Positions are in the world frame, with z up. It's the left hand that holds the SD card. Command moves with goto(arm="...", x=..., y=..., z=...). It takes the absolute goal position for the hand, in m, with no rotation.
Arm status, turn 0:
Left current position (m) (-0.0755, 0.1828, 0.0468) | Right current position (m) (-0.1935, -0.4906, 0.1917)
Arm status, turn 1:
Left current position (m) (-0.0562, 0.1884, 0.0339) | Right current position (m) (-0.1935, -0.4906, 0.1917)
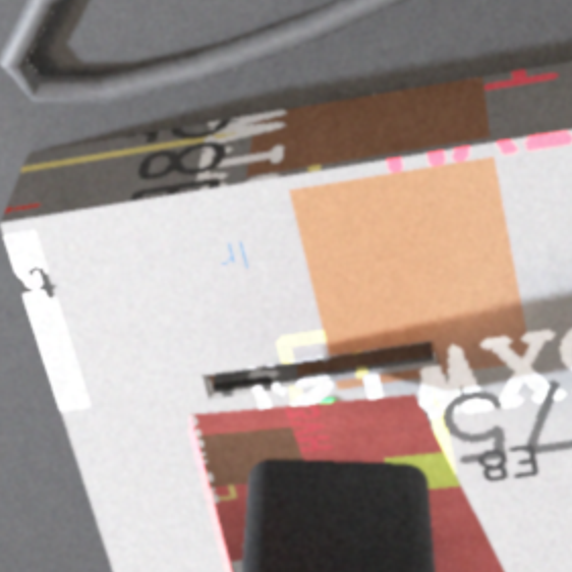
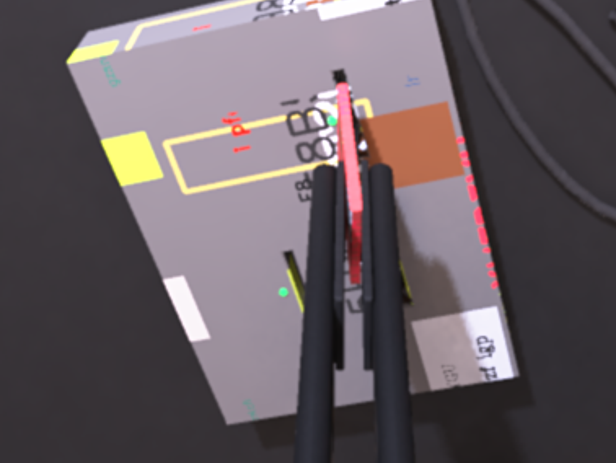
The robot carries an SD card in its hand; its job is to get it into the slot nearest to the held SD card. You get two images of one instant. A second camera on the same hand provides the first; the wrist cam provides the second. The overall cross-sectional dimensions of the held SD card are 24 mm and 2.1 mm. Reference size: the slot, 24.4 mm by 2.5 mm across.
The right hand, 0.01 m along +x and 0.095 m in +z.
goto(arm="right", x=-0.1835, y=-0.4906, z=0.2867)
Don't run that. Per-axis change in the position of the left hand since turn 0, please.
(0.0193, 0.0056, -0.0129)
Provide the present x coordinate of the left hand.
-0.0562 m
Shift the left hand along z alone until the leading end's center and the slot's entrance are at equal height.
goto(arm="left", x=-0.0562, y=0.1884, z=0.0293)
